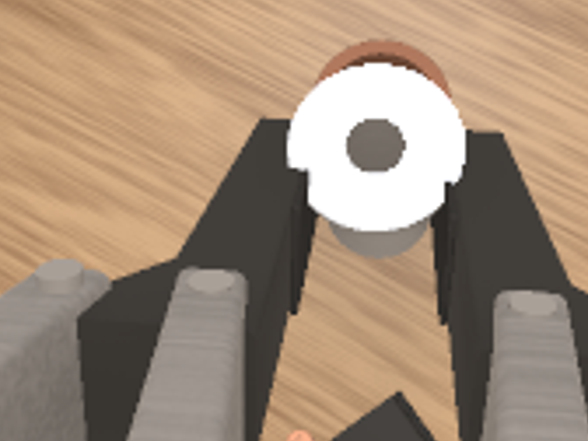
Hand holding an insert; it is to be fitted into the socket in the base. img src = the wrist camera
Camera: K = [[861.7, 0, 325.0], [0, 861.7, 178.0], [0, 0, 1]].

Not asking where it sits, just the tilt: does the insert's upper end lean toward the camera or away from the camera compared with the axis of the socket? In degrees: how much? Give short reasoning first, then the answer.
Tip at (378, 206)
30 mm back along its center line: (375, 147)
If it were straight, that would be at (383, 145)
The difference has a component of 3.0 px toward the camera
At about 6.6 px/mm, that's 3.0 / 6.6 = 0.5 mm
Its upper end leans asin(0.5 / 30) = 1° that way, so its tip points away from the camera
Final answer: 1° toward
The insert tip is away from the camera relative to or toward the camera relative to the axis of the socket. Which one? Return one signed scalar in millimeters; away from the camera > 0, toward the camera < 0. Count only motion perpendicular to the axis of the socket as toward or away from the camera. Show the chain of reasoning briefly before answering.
Tip at (378, 206), socket at (381, 101)
Gap along the axis ≈ 1.6 mm
Pushed straight in, it lands at (378, 209)
Its miss has a component of 107.6 px toward the camera
Scale that way ≈ 5.2 px/mm
Offset = 107.6 / 5.2 = 20.7 mm
Final answer: -20.7
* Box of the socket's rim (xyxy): [328, 53, 435, 151]
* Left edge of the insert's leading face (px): (326, 203)
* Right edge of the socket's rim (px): (435, 104)
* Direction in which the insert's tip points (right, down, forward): [0.07, 0.31, 0.95]
